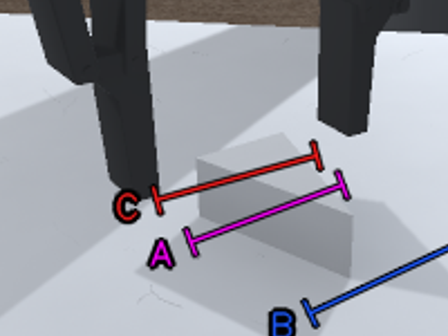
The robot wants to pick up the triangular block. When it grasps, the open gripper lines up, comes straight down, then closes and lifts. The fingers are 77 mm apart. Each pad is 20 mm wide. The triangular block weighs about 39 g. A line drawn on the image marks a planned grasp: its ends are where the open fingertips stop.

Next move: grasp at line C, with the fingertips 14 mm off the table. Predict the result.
It's held firmly, and lifts cleanly.
